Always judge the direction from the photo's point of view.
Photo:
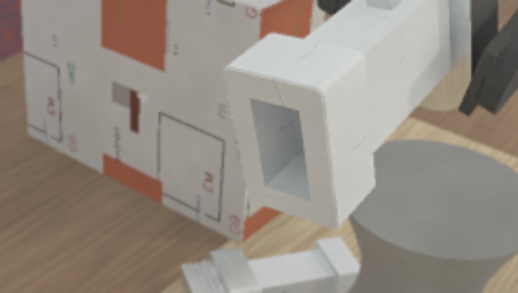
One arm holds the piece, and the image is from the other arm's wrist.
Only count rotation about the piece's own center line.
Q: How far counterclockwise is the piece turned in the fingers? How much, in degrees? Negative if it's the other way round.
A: 22
